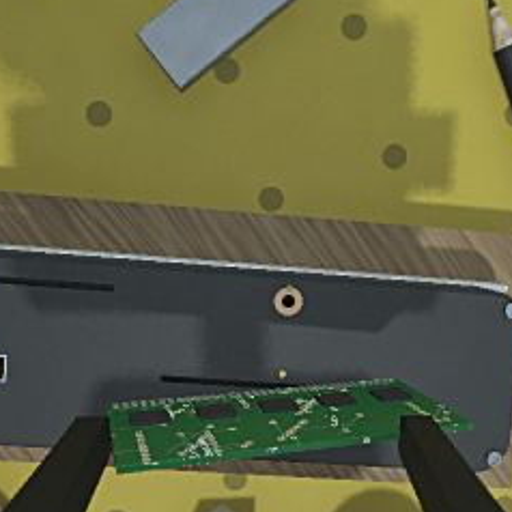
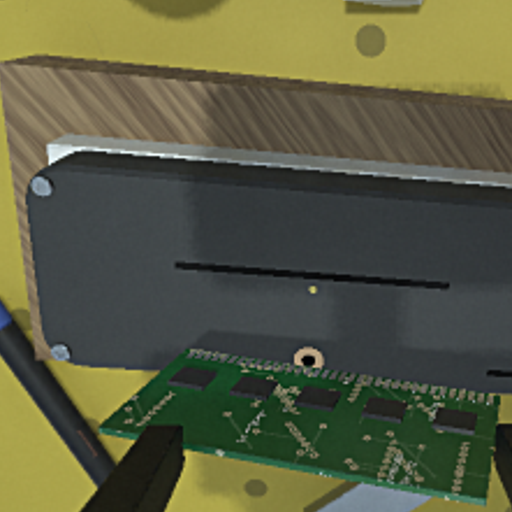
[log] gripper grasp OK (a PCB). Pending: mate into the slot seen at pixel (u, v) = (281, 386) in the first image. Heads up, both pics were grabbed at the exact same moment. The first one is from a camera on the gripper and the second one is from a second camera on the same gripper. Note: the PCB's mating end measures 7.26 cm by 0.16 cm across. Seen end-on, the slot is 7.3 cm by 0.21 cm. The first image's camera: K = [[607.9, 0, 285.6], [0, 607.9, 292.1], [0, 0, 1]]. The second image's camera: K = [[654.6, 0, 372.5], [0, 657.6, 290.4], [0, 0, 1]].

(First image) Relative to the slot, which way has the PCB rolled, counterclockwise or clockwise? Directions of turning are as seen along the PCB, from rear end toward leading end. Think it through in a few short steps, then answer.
Across its leading end, its midline runs from (113, 406) to (389, 381)
Matched to the slot, that would run from (113, 395) to (388, 390)
So it's rolled about 4° counterclockwise
Final answer: counterclockwise

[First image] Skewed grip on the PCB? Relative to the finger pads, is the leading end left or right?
left

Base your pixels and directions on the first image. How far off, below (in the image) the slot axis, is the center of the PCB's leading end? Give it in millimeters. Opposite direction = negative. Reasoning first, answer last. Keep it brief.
Leading end at (261, 392), slot at (281, 386)
Gap along the axis ≈ 35.7 mm
Pushed straight in, it lands at (259, 359)
Its miss has a component of 26.6 px toward the top of the picture
Scale that way ≈ 3.24 px/mm
Offset = 26.6 / 3.24 = 8.2 mm
Final answer: -8.2

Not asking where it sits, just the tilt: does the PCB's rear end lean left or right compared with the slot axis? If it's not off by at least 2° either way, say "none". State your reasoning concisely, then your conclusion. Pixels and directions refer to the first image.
Leading end at (261, 392)
30 mm back along its center line: (306, 438)
If it were straight, that would be at (264, 435)
The difference has a component of 42.0 px right
At about 5.12 px/mm, that's 42.0 / 5.12 = 8.2 mm
Its rear end leans asin(8.2 / 30) = 16° that way, so its leading end points left
Final answer: right

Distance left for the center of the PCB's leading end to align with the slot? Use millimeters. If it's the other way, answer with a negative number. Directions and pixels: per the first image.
-6.5

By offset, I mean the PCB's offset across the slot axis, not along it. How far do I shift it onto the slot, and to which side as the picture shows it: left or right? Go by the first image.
6.5 mm to the right

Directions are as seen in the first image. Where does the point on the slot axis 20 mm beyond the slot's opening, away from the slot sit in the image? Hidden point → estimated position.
(285, 406)

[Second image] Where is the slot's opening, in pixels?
(313, 275)

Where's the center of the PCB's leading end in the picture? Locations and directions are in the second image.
(335, 373)

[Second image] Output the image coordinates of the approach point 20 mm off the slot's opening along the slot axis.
(309, 308)

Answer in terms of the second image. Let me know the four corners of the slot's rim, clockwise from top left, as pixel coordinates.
(178, 261), (445, 282), (444, 289), (179, 269)

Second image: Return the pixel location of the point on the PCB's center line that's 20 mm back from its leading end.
(305, 422)

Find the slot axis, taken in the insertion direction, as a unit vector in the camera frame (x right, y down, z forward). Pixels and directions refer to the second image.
[-0.03, -0.41, 0.91]

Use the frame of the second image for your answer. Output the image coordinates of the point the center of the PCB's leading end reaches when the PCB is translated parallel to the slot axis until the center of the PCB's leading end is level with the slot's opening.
(338, 303)

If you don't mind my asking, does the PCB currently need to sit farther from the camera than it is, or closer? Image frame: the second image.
closer

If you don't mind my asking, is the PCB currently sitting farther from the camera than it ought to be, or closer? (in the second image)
farther
